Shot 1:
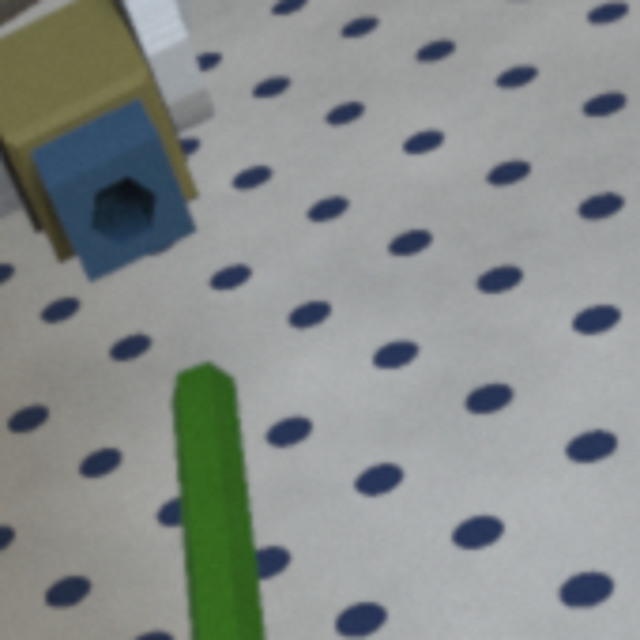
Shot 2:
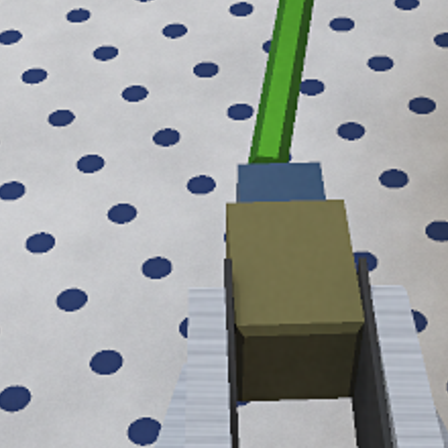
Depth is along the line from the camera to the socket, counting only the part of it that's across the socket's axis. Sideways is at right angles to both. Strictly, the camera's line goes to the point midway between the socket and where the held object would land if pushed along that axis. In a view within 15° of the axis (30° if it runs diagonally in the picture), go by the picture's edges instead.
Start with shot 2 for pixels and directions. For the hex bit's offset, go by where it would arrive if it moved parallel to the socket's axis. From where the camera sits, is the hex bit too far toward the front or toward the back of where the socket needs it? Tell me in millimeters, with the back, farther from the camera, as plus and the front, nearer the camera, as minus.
+8 mm
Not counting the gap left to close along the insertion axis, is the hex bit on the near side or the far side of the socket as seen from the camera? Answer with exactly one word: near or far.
far
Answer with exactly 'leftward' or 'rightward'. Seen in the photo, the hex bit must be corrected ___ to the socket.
rightward
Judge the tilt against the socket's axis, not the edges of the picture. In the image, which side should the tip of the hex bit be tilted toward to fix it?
Right
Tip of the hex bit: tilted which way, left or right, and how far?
11° to the left
